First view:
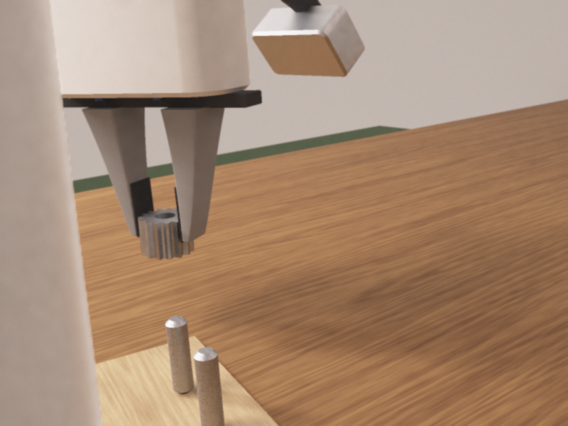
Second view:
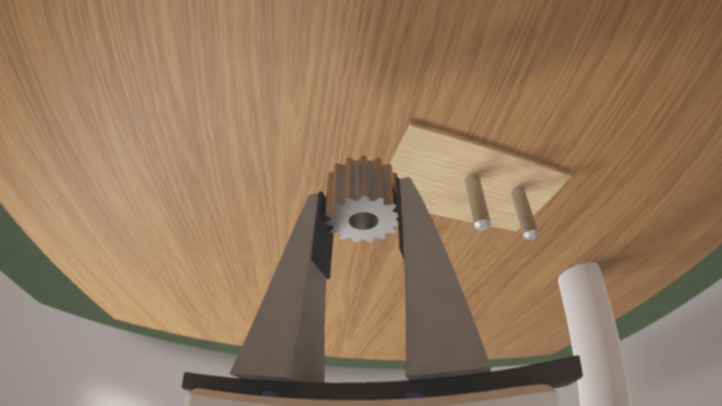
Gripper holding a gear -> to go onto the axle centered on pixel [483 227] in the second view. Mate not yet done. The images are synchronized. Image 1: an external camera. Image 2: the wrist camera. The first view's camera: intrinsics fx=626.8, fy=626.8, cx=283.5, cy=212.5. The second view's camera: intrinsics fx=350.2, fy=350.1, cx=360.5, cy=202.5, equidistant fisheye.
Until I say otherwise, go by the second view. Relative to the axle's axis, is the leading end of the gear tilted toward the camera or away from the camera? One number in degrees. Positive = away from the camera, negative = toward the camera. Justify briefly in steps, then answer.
If it were straight, the gear would be seen about 48° from end-on
It's seen about 47° from end-on
Its tail end leans 48 - 47 = 1° toward the camera, so its leading end points away from the camera
Answer: 1

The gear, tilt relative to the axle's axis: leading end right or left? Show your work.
Leading end at (362, 181)
10 mm back along its center line: (363, 202)
If it were straight, that would be at (362, 202)
The difference has a component of 1.2 px right
At about 2.8 px/mm, that's 1.2 / 2.8 = 0.4 mm
Its tail end leans asin(0.4 / 10) = 2° that way, so its leading end points left
Answer: left

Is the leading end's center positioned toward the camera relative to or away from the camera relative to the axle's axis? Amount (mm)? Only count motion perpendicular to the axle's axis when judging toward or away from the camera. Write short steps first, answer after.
The second view: leading end at (362, 181), axle at (483, 227)
The first view: leading end at (168, 250), axle at (175, 318)
Let g be the gap along the axis, d the offset away from the second view's camera, and s the offset to the right in the second view
s ≈ -47.7 mm
In the second view it looks -25.8 mm out along the axis: 0.84 g + 0.53 d + 0.09 s = -25.8
In the first view it looks 34.0 mm out along the axis: 0.91 g - 0.3 d - 0.29 s = 34.0
Solving: g = 5.8 mm, d = -49.7 mm
Answer: toward, 49.7 mm
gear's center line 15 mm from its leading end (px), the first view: (165, 222)
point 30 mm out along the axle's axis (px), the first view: (167, 247)
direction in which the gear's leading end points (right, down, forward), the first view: [0.02, 0.96, 0.29]
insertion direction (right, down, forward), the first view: [0.06, 0.96, 0.27]
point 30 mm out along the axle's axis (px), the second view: (494, 283)
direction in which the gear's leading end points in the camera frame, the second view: [-0.02, -0.77, 0.63]
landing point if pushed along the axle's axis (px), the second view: (362, 169)
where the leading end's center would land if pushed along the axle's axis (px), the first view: (169, 261)
